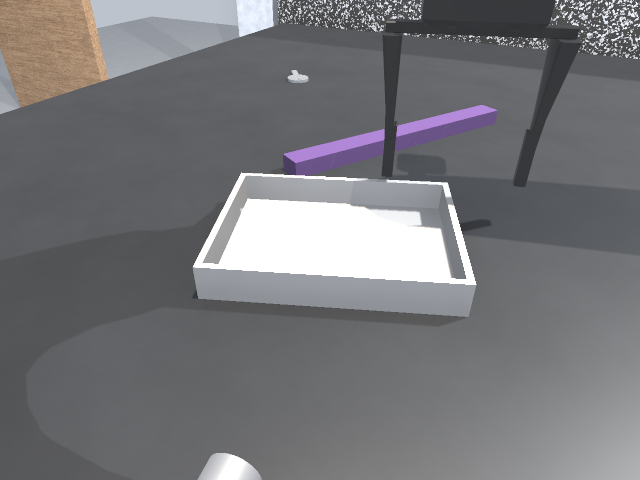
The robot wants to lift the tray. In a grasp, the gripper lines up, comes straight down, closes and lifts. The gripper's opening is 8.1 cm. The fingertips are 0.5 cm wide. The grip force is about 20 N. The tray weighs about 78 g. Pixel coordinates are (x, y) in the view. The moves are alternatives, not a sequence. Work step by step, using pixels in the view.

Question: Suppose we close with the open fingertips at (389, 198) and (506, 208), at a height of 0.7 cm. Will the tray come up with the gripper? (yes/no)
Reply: Way in: a finger hits the tray at (382, 182).
Answer: no

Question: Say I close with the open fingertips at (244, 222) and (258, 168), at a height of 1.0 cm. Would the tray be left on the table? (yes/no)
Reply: Way in: clear.
The fingers overlap it by 1.2 cm from their tips.
Width at the pads: 0.3 cm
Once gripped, the pads press on it head-on.
Weight: about 78 g
Center of mass: (337, 240), 8.4 cm horizontally from the middle of where it's gripped
The pads can hold that.
Answer: no

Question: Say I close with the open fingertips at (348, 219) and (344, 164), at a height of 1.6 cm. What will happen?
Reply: Way in: clear.
The fingers overlap it by 0.6 cm from their tips.
Width at the pads: 0.3 cm
Once gripped, the pads press on it head-on.
Weight: about 78 g
Center of mass: (337, 240), 5.4 cm horizontally from the middle of where it's gripped
The pads can hold that.
Answer: It's held firmly, and lifts cleanly.

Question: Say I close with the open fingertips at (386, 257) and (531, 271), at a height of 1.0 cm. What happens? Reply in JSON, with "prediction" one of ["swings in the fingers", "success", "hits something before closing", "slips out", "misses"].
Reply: Way in: clear.
The fingers overlap it by 1.2 cm from their tips.
Width at the pads: 0.3 cm
Once gripped, the pads press on it head-on.
Weight: about 78 g
Center of mass: (337, 240), 7.5 cm horizontally from the middle of where it's gripped
The pads can hold that.
Answer: {"prediction": "success"}

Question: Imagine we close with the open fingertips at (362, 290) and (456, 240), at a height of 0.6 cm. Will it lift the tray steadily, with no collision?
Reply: Way in: a finger hits the tray at (359, 276).
Answer: No.
